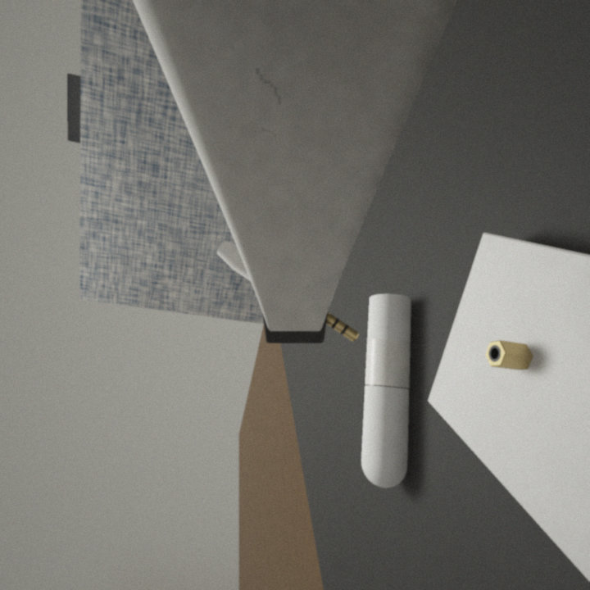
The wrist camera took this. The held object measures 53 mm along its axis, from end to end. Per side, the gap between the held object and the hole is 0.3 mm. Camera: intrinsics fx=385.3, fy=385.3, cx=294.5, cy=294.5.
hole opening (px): (494,353)
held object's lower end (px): (356,337)
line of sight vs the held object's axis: 84 degrees
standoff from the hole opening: 49.7 mm
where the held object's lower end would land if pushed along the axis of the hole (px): (490,355)
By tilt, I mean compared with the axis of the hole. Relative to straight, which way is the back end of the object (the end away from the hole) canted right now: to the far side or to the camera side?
Far side
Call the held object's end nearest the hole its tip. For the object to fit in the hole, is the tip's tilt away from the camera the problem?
No
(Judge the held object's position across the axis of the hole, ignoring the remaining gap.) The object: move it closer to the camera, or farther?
Closer
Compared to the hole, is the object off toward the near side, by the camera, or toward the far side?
Toward the far side, 1.7 mm.
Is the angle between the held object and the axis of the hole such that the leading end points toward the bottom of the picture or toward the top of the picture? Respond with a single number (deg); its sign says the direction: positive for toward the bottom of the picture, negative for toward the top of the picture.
26
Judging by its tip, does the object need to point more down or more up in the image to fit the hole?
up
